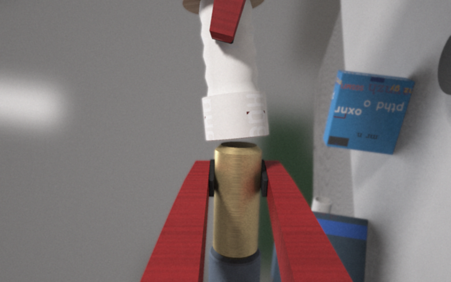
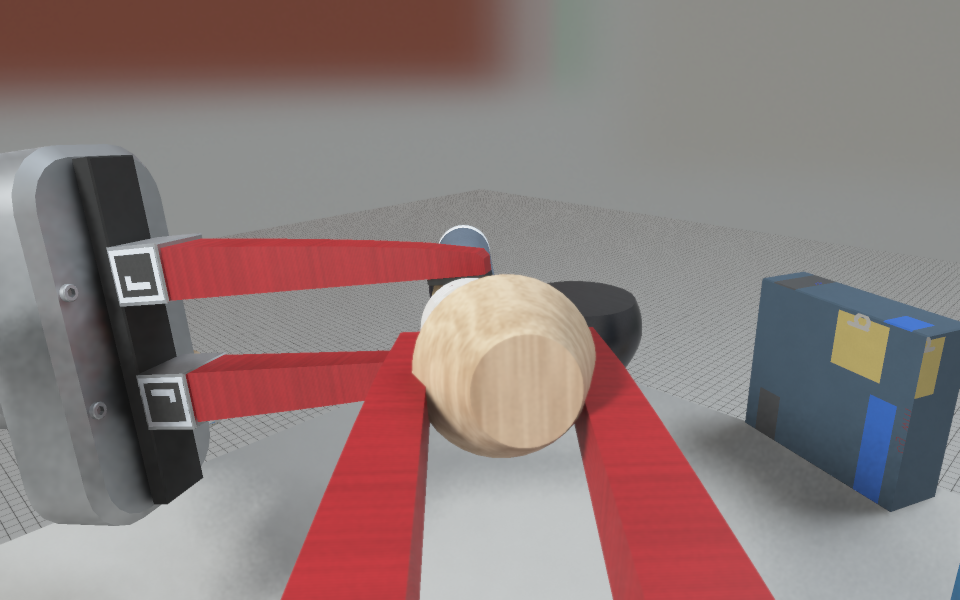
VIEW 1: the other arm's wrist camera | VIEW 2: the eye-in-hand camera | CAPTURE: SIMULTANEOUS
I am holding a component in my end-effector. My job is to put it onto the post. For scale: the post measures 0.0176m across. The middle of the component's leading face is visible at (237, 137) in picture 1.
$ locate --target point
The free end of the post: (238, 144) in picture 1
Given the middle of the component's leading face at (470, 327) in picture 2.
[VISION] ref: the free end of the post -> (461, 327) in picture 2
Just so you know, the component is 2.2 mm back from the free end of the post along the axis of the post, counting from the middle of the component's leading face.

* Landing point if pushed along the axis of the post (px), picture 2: (470, 324)

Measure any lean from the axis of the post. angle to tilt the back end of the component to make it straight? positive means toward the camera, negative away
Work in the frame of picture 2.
-8°
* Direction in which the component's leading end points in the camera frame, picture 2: [-0.13, -0.09, 0.99]

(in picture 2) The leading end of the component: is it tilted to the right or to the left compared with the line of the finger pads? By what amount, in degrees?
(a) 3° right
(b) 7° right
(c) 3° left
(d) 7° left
d
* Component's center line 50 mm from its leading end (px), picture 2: (504, 366)
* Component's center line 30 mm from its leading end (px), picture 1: (230, 58)

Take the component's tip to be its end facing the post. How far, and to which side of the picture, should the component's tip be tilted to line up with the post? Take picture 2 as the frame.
6° to the right
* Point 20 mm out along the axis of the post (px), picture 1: (240, 90)
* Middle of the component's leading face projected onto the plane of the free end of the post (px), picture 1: (237, 143)
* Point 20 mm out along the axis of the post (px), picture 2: (461, 352)
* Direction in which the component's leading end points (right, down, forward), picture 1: [0.10, 0.99, 0.04]

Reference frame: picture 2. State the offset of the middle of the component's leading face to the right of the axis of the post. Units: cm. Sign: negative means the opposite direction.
0.21

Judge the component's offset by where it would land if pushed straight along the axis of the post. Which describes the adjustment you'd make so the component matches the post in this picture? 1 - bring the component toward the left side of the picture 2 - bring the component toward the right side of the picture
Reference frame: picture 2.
1
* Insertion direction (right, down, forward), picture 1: [-0.03, 0.98, 0.17]
